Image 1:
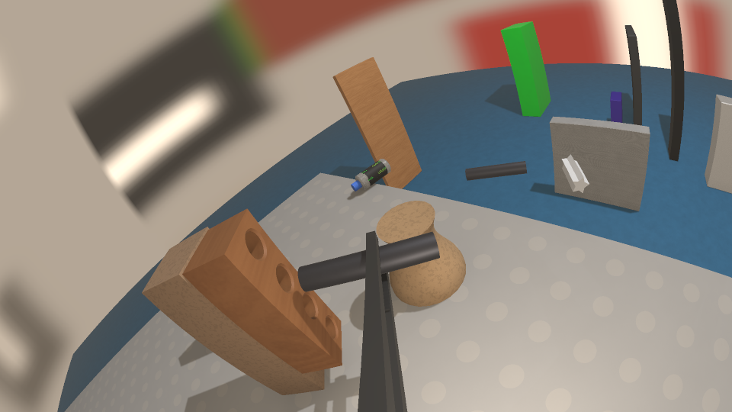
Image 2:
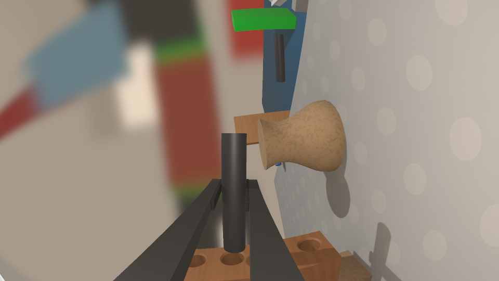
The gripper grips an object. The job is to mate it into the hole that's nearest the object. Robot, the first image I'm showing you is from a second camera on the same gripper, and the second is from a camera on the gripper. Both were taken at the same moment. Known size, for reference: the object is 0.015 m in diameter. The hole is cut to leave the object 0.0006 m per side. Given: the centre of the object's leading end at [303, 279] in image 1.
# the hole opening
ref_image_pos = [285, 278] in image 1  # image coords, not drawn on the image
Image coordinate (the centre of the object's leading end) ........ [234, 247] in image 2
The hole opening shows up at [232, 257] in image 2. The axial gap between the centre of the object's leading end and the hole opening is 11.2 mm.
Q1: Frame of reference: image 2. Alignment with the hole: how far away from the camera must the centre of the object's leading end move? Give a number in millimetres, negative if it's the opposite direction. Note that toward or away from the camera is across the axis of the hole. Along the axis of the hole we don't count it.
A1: +3.2

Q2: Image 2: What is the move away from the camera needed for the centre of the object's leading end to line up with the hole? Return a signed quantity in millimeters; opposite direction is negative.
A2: +3.2

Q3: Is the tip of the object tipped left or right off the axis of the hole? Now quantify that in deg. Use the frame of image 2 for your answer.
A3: Left, 7.9 degrees

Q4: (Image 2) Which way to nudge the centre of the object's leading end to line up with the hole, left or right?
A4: Left

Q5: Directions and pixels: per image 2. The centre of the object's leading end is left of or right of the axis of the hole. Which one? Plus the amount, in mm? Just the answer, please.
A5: Right, 2.6 mm

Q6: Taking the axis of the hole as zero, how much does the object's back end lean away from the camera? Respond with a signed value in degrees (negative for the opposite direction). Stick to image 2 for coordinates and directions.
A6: -1.6

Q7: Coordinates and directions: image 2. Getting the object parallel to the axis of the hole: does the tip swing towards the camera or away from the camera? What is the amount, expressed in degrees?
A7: Towards, 1.6 degrees

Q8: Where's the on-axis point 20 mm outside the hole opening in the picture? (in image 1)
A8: [314, 267]

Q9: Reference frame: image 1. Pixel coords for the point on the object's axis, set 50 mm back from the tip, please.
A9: [388, 258]

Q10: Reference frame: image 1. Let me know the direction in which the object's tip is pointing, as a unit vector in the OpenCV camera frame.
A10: [-0.96, 0.27, 0.11]

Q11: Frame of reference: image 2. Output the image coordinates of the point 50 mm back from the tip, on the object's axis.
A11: [233, 177]

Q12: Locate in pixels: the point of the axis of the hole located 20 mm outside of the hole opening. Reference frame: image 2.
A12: [228, 235]

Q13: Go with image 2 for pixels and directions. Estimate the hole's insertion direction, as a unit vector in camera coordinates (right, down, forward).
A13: [0.13, 0.99, 0.06]

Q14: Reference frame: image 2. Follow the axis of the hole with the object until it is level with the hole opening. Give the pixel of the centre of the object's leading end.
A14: [236, 259]

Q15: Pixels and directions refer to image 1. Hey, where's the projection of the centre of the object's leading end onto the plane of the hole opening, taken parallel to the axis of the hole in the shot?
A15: [287, 284]
